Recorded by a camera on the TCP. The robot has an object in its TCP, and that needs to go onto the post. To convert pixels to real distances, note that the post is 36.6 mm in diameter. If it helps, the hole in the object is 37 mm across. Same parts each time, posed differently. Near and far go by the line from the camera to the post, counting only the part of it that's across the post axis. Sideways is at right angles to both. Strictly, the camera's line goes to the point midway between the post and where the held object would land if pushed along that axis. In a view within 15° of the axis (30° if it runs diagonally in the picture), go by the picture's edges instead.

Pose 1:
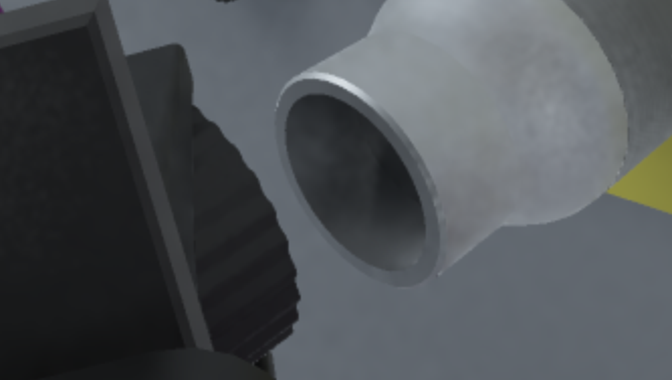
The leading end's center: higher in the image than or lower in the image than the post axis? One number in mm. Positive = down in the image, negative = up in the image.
-7.3
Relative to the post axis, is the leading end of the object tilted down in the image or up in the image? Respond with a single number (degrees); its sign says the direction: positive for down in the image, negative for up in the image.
0
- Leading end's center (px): (207, 215)
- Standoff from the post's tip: 19.3 mm

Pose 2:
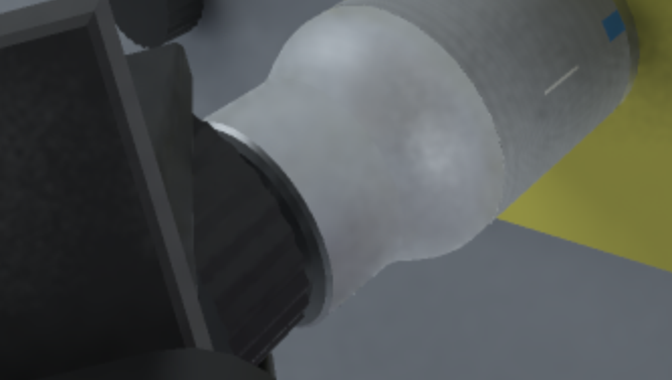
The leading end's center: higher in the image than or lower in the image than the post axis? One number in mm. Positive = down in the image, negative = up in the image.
-5.3
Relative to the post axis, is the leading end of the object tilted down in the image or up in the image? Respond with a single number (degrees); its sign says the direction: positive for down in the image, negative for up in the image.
-5
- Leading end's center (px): (206, 211)
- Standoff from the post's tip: 6.6 mm

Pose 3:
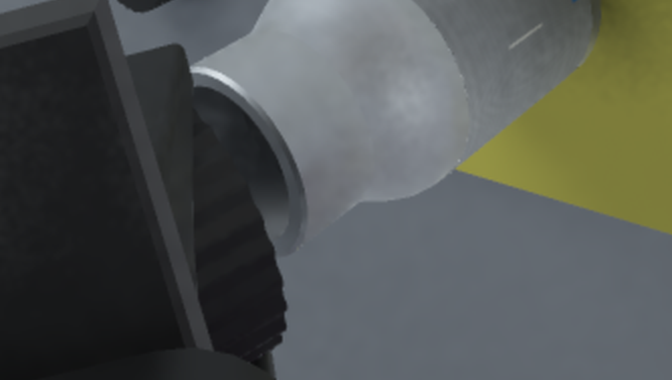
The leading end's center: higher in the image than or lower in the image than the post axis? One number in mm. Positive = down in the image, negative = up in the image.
5.3
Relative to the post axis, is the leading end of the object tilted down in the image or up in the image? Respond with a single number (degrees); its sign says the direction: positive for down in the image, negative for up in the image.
6
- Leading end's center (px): (207, 217)
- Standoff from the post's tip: 14.0 mm

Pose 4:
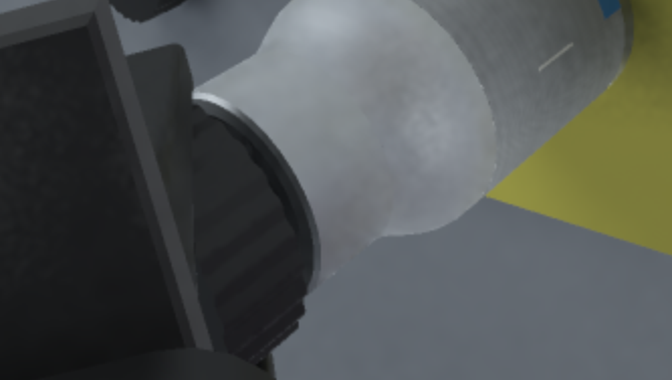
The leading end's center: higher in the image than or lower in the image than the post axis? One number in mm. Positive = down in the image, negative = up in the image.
-0.1
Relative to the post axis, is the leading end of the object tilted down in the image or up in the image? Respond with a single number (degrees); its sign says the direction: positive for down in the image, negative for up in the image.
0
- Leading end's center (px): (207, 215)
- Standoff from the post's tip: 5.5 mm

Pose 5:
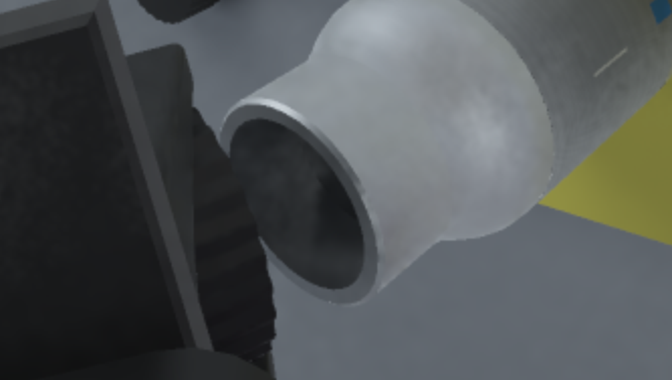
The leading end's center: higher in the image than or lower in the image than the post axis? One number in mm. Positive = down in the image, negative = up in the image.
-5.4
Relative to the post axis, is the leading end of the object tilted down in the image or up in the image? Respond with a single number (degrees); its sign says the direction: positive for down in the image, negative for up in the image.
11
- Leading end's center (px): (207, 219)
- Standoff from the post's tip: 13.2 mm
